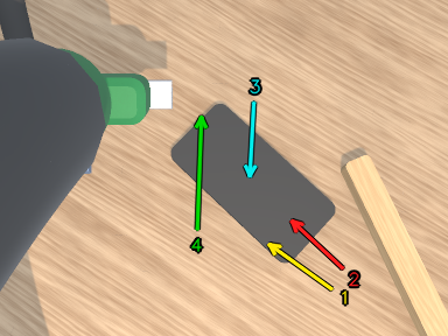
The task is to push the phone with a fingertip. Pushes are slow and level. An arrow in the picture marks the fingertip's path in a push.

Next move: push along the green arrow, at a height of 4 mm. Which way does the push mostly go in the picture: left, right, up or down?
up

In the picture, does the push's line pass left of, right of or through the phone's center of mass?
Left of it

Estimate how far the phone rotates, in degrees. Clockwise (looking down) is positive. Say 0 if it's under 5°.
29
